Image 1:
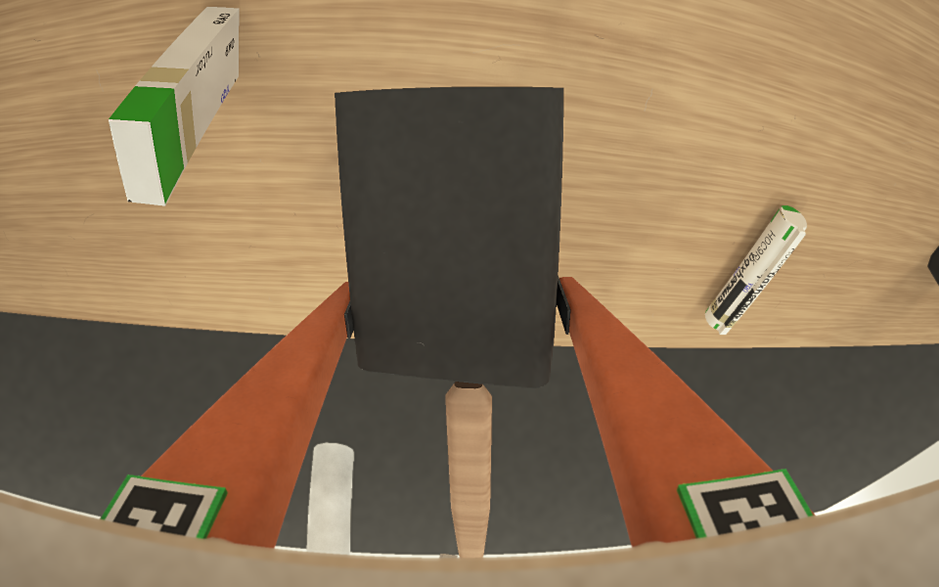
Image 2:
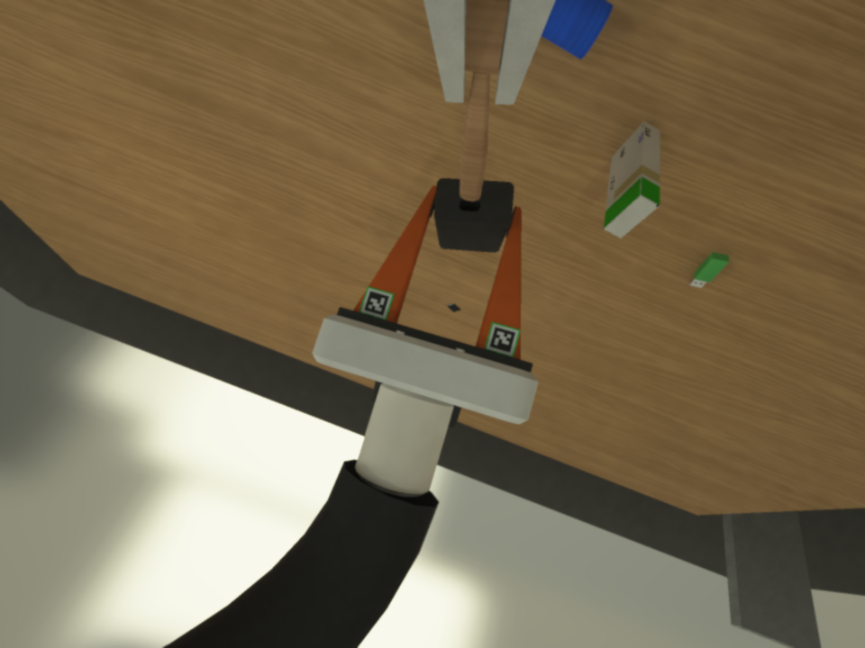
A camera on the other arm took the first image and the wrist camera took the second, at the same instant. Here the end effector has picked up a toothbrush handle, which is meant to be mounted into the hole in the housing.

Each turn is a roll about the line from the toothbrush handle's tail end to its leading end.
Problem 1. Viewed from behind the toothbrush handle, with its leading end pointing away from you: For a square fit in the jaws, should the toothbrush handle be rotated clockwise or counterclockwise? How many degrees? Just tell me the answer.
counterclockwise, 6.4°
